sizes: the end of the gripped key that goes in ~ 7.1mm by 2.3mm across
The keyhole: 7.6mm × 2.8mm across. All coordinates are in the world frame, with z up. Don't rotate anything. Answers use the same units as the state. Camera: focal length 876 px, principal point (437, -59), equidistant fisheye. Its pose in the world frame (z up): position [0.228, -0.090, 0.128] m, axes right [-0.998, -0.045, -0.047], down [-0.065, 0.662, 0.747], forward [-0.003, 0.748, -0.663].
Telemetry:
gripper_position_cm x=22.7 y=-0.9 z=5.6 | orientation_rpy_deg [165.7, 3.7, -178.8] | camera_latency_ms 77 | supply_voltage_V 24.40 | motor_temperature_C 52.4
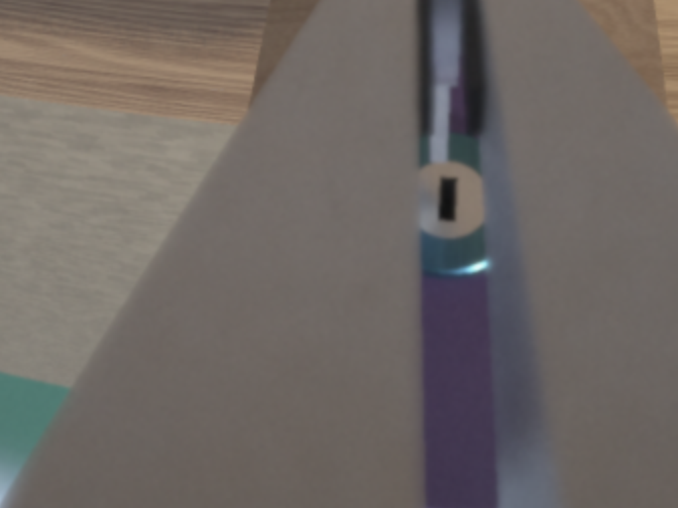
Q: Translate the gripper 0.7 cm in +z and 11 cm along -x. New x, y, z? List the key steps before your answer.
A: Now at x=22.7 y=-0.9 z=5.6
Move by x=-11.0 y=0.0 z=0.7
x: 22.7 - 11.0 = 11.7
y: -0.9 + 0.0 = -0.9
z: 5.6 + 0.7 = 6.3
Answer: x=11.7 y=-0.9 z=6.3
